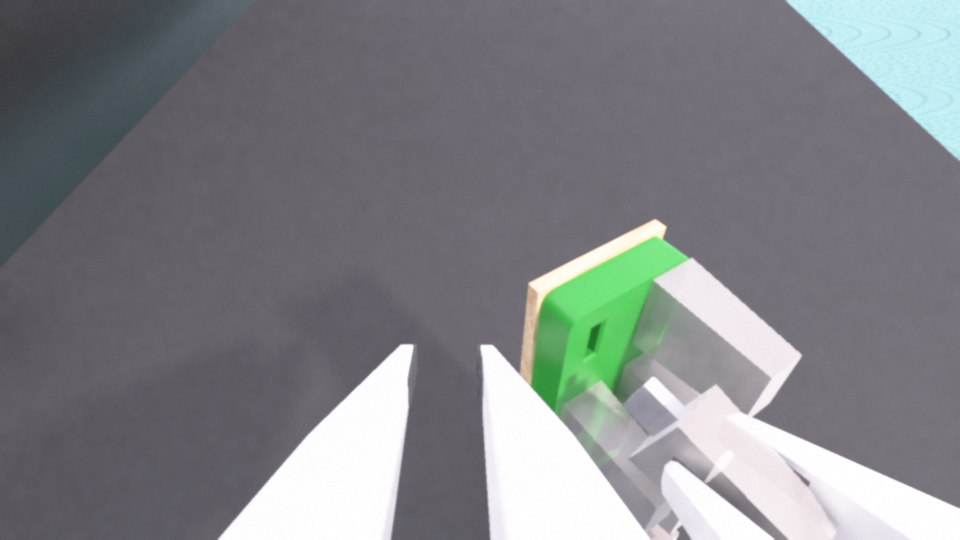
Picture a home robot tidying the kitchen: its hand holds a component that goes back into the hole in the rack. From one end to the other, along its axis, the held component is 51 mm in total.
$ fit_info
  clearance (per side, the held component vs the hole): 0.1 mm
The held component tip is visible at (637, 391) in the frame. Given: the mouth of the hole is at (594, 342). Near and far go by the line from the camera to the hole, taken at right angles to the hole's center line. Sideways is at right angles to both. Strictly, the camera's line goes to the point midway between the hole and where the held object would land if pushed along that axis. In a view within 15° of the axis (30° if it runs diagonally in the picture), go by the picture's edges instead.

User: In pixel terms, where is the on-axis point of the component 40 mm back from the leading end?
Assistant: (756, 512)
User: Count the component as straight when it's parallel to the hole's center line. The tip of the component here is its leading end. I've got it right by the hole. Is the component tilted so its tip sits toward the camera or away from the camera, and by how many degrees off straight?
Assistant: Tip toward the camera, 18°
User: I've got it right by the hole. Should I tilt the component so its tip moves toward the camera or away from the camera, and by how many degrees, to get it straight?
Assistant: Tip away from the camera, 18°
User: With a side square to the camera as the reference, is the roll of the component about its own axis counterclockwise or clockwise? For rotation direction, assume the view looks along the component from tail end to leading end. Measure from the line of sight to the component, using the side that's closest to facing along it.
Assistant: clockwise
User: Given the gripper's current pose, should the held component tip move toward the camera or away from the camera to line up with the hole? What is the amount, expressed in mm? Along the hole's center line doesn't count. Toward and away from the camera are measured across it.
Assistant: away, 3 mm
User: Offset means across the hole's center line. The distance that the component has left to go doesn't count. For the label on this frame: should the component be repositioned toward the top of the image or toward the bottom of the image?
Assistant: Top
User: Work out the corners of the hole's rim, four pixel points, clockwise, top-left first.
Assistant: (592, 328), (604, 322), (596, 354), (585, 360)
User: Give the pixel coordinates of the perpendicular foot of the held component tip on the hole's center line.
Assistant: (643, 388)
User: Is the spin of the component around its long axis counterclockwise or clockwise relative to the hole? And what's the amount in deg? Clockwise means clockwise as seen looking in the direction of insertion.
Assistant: 0 degrees
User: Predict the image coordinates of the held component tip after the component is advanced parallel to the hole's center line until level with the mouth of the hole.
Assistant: (588, 343)
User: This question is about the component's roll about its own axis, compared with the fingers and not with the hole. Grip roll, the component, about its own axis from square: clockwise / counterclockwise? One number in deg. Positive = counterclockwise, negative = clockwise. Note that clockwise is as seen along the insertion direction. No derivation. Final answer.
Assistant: -1
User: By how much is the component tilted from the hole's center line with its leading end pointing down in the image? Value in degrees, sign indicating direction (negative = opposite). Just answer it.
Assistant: -1
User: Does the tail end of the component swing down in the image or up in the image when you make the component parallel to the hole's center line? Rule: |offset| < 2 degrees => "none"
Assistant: none
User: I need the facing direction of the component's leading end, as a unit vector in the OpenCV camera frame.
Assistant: [-0.66, -0.68, 0.32]
